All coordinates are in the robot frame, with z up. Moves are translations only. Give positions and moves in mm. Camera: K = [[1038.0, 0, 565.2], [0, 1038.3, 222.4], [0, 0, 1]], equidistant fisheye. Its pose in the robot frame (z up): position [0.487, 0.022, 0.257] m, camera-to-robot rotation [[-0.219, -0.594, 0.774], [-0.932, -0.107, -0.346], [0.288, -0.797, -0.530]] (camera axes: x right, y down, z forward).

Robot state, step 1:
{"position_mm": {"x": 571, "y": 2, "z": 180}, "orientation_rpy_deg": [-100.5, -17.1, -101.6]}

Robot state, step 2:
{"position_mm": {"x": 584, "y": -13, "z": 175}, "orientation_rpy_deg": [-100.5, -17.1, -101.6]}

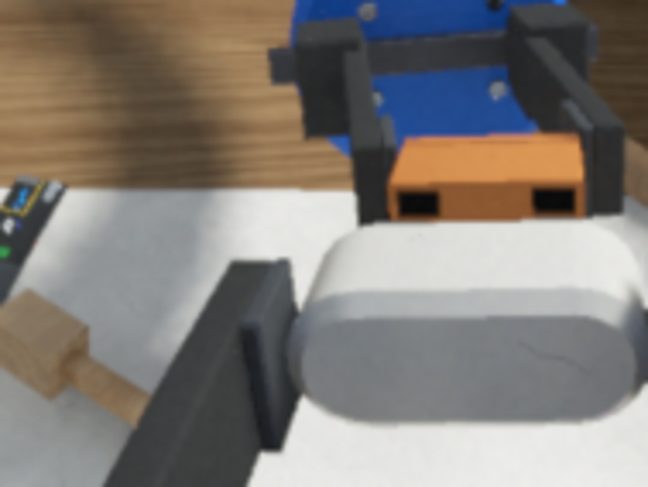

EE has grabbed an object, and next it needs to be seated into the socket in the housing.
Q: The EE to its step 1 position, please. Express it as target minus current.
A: {"x": -13, "y": 15, "z": 5}

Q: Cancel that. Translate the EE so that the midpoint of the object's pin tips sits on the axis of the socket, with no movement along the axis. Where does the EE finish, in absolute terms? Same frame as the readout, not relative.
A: {"x": 584, "y": -13, "z": 175}

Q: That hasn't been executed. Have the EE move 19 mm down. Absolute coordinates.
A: {"x": 584, "y": -13, "z": 156}
